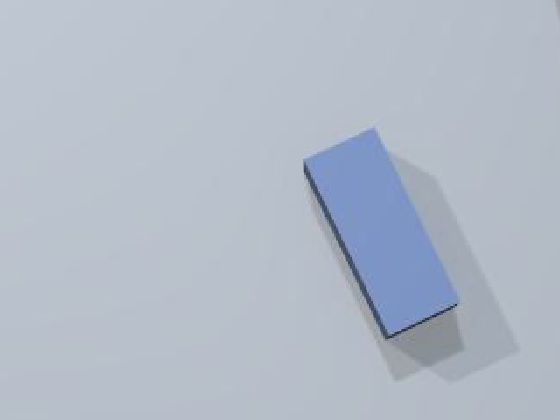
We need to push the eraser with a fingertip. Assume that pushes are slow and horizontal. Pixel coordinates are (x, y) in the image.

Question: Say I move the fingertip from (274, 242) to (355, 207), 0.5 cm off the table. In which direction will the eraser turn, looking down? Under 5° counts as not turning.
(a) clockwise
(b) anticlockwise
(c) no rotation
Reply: a

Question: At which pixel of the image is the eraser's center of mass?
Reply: (380, 235)

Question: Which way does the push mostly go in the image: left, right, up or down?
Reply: right
